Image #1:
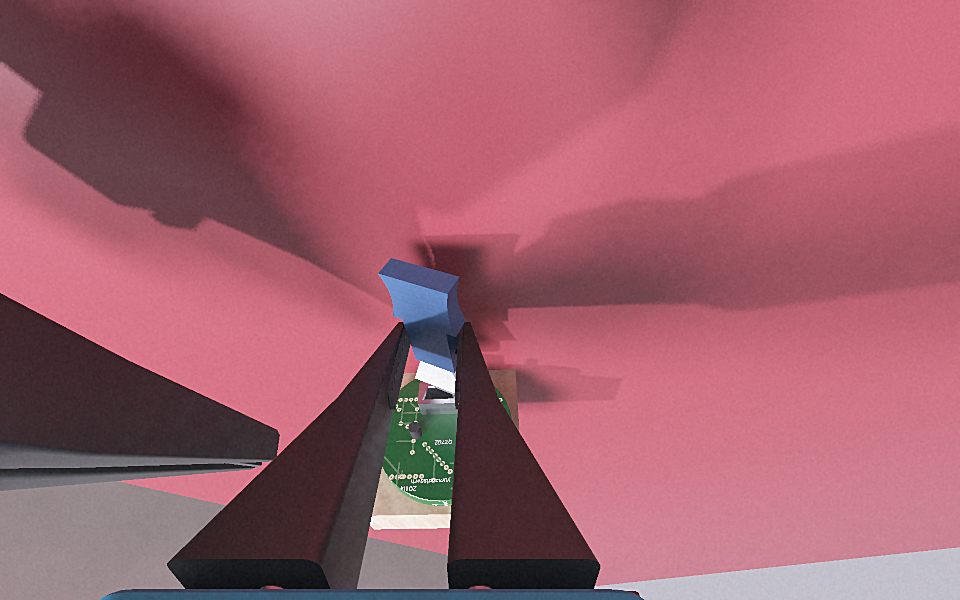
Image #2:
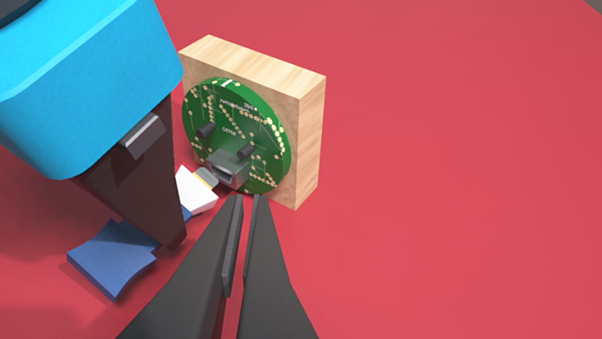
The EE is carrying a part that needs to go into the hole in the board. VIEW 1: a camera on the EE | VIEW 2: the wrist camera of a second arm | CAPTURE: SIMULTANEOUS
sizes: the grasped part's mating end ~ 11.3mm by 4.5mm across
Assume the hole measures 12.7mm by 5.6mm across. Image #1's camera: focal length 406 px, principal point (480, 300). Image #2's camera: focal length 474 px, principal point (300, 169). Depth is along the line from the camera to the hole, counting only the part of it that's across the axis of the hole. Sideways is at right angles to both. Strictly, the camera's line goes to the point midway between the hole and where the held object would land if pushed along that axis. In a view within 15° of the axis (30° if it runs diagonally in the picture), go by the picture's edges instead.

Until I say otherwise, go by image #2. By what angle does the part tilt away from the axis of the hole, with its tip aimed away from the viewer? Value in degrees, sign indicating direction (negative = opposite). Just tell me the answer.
0.0
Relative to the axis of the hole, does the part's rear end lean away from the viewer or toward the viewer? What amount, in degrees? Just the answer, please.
0.0 deg
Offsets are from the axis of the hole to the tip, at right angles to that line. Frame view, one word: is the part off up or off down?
up
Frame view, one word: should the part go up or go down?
down
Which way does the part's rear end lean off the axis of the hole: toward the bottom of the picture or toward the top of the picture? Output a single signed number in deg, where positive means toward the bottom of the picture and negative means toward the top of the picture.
0.0
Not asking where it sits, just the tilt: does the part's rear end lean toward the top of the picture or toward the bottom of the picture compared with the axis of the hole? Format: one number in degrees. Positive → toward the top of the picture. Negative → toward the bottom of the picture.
0.0
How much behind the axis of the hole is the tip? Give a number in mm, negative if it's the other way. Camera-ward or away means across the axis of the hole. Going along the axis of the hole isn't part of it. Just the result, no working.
2.6
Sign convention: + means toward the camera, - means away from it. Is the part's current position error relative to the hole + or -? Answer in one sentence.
The error is -.
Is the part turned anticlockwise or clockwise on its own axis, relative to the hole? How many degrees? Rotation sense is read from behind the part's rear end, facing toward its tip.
Clockwise, 24.5 deg
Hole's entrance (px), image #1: (438, 392)
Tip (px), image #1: (446, 387)
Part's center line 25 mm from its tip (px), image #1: (438, 355)
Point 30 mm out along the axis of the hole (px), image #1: (427, 353)
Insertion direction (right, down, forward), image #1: [0.07, 0.67, 0.74]
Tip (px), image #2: (210, 175)
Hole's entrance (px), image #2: (220, 174)
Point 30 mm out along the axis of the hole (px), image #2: (176, 213)
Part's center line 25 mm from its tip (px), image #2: (172, 207)
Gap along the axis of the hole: 2.9 mm
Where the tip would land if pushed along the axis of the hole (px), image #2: (214, 172)
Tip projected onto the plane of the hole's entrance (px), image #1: (447, 391)
